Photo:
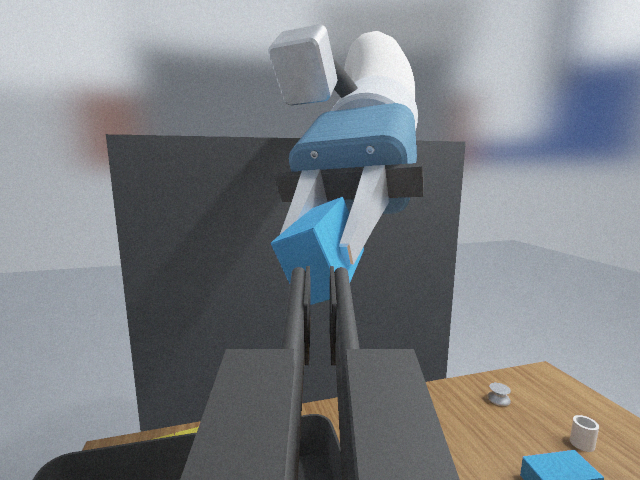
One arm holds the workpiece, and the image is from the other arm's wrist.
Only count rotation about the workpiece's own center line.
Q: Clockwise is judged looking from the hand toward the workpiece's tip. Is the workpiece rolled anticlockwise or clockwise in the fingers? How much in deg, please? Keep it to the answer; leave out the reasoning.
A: Clockwise, 17 degrees
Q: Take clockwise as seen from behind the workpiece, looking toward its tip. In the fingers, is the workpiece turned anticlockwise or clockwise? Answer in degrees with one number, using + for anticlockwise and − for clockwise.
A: -17
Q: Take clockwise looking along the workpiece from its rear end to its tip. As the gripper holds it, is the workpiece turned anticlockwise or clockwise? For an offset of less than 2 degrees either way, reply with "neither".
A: Clockwise
